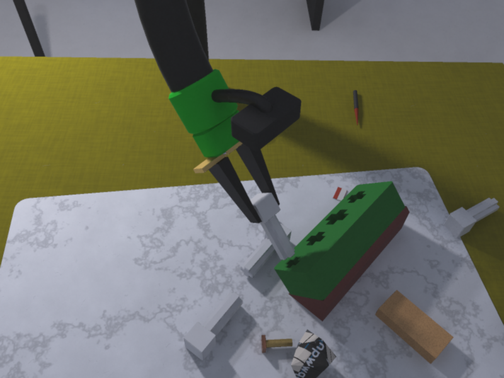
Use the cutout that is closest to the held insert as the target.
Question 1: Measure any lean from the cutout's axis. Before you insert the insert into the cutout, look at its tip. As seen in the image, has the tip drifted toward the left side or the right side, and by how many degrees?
The left side, 2 degrees
